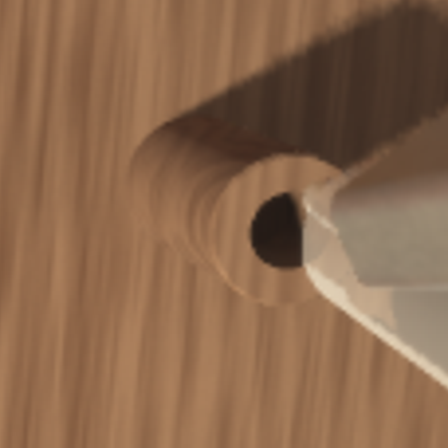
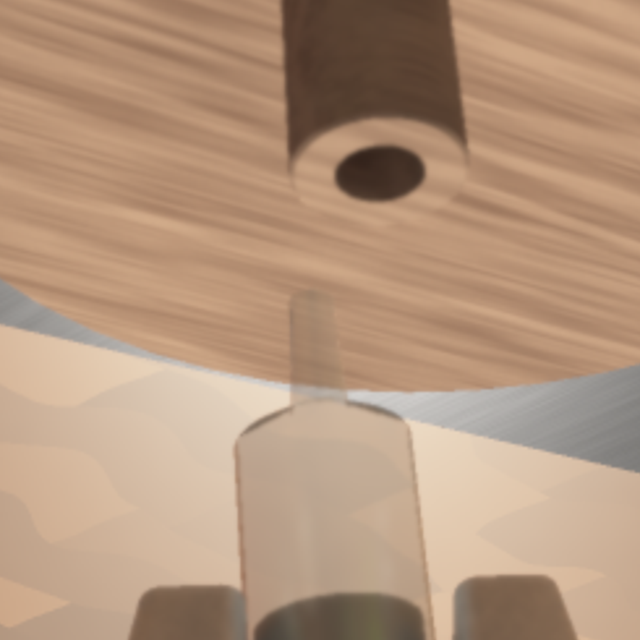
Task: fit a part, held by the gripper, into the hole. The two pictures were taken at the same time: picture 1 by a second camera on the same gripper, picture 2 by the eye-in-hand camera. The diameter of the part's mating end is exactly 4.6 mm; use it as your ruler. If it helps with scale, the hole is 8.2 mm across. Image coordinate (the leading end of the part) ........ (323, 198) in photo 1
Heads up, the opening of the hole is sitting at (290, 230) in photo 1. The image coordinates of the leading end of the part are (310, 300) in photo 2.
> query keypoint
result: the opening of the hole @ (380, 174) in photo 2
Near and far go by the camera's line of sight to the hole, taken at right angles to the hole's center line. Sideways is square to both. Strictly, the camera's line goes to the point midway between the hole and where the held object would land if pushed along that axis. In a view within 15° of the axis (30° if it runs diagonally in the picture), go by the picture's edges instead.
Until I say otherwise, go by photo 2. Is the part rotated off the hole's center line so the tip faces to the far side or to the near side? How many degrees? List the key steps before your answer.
If it were straight, the part would be seen about 55° from end-on
It's seen about 59° from end-on
Its rear end leans 59 - 55 = 4° to the far side, so its tip points to the near side
So: 4° to the near side
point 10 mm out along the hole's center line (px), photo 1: (334, 252)
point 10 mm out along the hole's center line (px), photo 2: (388, 266)
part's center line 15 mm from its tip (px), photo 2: (324, 463)
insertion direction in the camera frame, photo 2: [-0.08, -0.76, 0.65]
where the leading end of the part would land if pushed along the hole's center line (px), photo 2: (304, 177)
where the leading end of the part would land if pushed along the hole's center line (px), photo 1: (265, 173)
